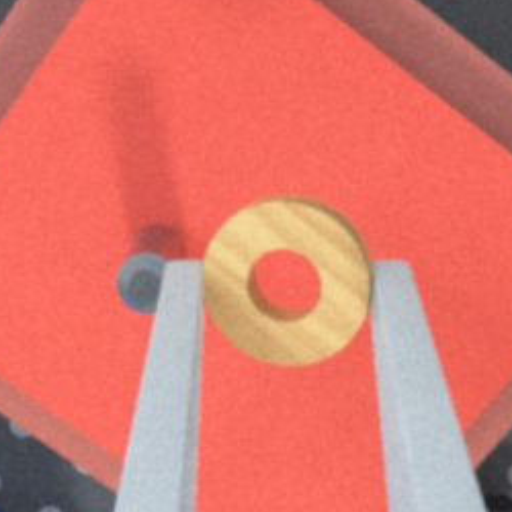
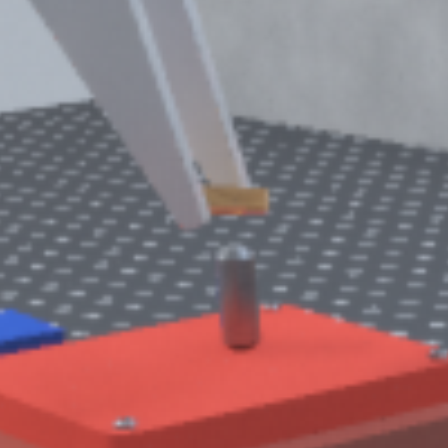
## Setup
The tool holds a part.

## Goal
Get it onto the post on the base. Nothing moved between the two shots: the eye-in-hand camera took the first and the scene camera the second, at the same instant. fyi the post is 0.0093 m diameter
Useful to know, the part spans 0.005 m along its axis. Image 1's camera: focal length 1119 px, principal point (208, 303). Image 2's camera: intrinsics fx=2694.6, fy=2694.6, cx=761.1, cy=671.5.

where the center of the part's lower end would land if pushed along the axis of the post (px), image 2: (223, 266)
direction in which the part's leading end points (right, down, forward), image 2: [0.01, 0.99, 0.12]
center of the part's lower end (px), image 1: (292, 275)
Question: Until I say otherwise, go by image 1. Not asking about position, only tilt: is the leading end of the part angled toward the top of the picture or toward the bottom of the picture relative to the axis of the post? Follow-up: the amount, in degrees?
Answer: up, 3°
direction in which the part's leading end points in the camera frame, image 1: [0.28, -0.31, 0.91]
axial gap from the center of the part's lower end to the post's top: 12.5 mm
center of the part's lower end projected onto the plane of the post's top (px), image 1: (289, 252)
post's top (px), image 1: (146, 287)
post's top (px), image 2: (233, 247)
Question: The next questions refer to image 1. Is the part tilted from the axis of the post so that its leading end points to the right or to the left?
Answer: right
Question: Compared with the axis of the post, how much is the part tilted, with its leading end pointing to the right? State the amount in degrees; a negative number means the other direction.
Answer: 14
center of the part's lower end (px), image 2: (218, 211)
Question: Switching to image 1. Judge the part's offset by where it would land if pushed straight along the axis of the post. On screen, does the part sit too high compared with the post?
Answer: Yes
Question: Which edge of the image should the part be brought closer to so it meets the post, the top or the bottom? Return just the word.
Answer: bottom
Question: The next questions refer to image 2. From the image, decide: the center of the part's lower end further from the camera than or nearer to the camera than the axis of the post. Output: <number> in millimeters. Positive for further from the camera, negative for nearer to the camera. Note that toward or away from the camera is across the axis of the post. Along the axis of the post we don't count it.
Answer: -21.1
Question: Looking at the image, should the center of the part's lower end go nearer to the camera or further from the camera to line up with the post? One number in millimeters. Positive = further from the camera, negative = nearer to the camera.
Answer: 21.1
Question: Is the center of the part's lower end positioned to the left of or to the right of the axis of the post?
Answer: left
